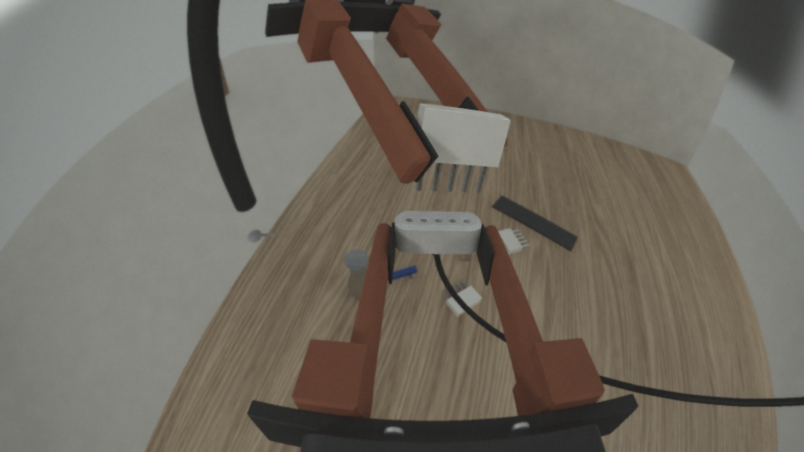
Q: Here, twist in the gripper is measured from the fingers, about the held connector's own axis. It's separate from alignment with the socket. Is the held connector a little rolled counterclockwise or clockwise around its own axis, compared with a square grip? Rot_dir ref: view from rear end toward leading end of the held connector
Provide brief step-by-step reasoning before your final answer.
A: Across its leading end, its midline runs from (415, 189) to (480, 191)
Square in the fingers, that would run from (422, 196) to (473, 185)
So it's rolled about 24° clockwise
Answer: clockwise

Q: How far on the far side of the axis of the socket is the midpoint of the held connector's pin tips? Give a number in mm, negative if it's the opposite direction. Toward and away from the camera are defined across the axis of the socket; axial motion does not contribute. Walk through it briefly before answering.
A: Leading end at (449, 190), socket at (438, 219)
Gap along the axis ≈ 23.7 mm
Pushed straight in, it lands at (446, 230)
Its miss has a component of 9.6 px toward the camera
Scale that way ≈ 1.01 px/mm
Offset = 9.6 / 1.01 = 9.5 mm
Answer: -9.5

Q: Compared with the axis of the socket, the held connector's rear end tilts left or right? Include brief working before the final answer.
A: Leading end at (449, 190)
30 mm back along its center line: (462, 132)
If it were straight, that would be at (453, 131)
The difference has a component of 9.1 px right
At about 2.22 px/mm, that's 9.1 / 2.22 = 4.1 mm
Its rear end leans asin(4.1 / 30) = 8° that way, so its leading end points left
Answer: right

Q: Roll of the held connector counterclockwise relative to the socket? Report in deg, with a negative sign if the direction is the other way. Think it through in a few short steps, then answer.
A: Across its leading end, its midline runs from (415, 189) to (480, 191)
Matched to the socket, that would run from (414, 185) to (483, 195)
So it's rolled about 14° counterclockwise
Answer: 14

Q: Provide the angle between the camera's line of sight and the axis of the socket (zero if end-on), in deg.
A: 58 deg

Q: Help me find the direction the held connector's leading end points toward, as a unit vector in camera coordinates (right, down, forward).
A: [-0.13, 0.82, 0.55]
